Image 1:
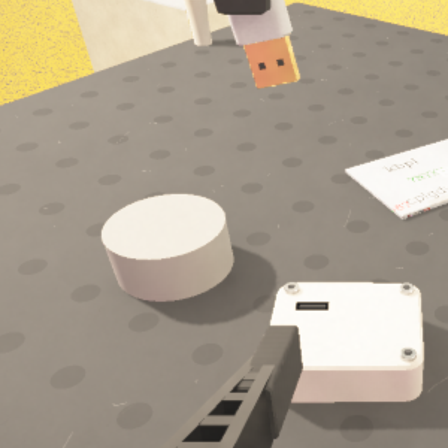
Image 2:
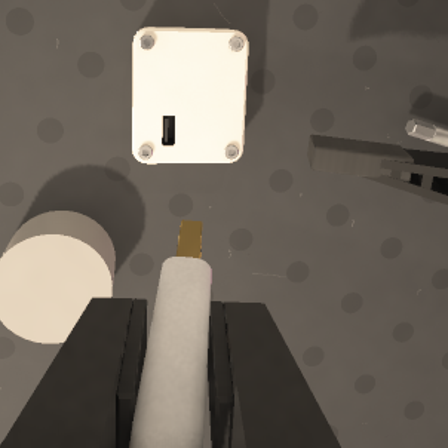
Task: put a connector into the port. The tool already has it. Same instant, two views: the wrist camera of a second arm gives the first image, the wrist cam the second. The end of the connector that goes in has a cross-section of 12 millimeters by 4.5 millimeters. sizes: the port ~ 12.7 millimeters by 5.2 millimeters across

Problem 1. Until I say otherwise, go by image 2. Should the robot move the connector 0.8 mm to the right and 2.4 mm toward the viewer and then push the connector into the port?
No. Tilt the connector's back end 13.0° to the right and 10.0° toward the viewer, pivoting on its tip. Then make that move, and slide it straight in.
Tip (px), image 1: [279, 83]
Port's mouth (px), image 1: [312, 306]
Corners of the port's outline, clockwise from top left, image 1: [296, 301], [329, 301], [328, 310], [294, 310]
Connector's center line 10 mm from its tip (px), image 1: [268, 46]
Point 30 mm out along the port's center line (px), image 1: [305, 240]
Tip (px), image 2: [191, 242]
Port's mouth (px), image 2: [168, 130]
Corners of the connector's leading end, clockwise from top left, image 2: [181, 218], [202, 220], [200, 265], [179, 263]
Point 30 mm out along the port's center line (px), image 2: [173, 153]
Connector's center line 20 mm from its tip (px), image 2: [182, 322]
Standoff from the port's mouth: 84.8 mm
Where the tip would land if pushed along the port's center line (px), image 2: [167, 136]
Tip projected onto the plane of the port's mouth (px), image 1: [305, 305]
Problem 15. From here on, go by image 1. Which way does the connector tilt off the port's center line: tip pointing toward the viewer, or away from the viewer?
Toward
